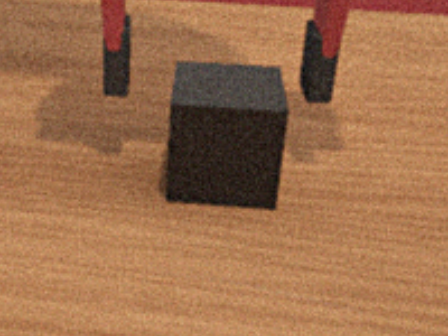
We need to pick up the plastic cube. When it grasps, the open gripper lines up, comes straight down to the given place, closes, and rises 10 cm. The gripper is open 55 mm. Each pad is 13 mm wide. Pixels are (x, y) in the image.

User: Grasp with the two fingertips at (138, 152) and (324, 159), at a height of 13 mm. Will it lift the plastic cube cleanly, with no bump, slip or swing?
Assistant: Yes.
